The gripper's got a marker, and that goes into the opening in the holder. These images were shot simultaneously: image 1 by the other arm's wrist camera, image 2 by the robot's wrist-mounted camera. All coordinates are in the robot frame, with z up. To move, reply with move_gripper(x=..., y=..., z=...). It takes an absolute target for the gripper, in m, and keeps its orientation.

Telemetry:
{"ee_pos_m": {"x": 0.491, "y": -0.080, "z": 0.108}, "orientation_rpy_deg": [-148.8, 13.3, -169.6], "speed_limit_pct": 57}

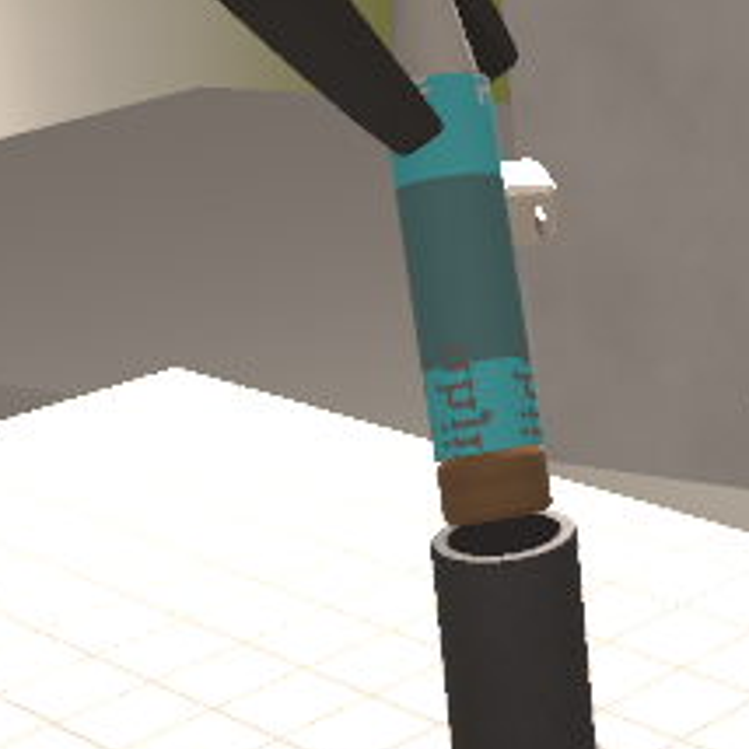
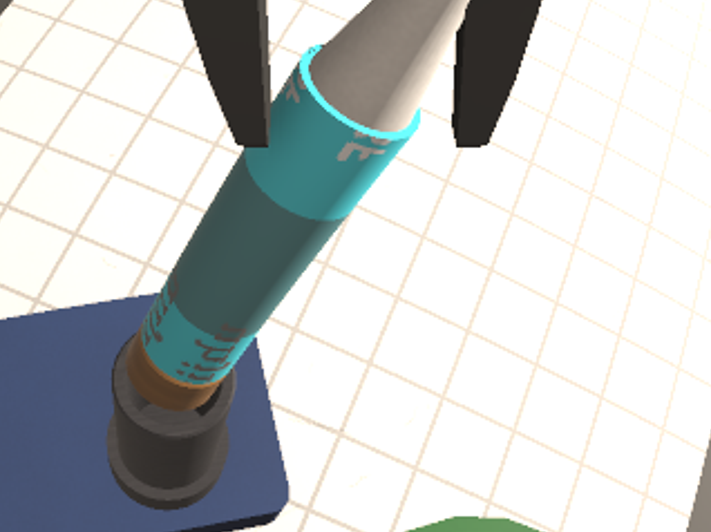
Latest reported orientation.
[-148.8, 13.3, -169.6]
